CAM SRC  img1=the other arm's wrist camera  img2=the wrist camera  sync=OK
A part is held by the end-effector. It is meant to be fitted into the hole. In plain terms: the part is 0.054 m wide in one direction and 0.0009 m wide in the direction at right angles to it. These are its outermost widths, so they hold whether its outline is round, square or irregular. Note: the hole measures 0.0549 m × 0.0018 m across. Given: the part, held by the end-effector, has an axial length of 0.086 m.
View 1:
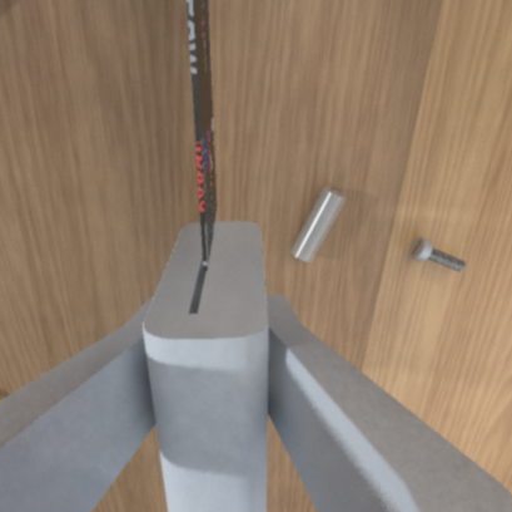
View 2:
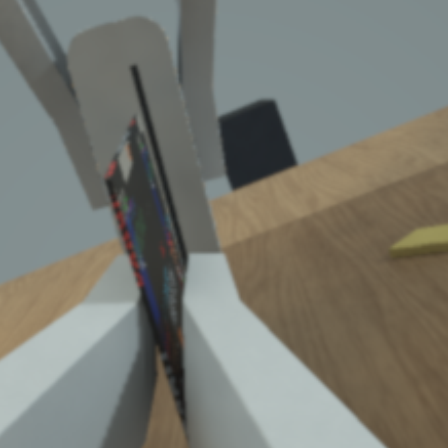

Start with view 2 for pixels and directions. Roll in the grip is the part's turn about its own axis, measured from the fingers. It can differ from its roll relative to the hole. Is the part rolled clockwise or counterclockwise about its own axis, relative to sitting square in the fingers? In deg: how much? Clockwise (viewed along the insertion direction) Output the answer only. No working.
Counterclockwise, 14°
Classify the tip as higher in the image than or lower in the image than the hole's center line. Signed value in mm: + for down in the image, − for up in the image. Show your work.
Tip at (169, 226), hole at (164, 181)
Gap along the axis ≈ 4.7 mm
Pushed straight in, it lands at (169, 222)
Its miss has a component of 40.4 px down in the image
Scale that way ≈ 4.1 px/mm
Offset = 40.4 / 4.1 = 9.9 mm
=> +9.9
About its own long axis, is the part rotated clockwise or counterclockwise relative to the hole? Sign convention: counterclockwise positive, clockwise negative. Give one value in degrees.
+1
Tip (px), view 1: (211, 233)
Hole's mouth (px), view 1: (204, 264)
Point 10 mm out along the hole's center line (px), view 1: (201, 223)
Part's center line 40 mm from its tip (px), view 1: (202, 47)
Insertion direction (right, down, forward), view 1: [0.02, 0.86, 0.51]
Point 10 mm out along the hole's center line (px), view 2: (164, 189)
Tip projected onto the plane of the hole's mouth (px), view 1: (212, 251)
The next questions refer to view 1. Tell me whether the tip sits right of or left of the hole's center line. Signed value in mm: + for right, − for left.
+2.3
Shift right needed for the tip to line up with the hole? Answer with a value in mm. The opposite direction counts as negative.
-2.3
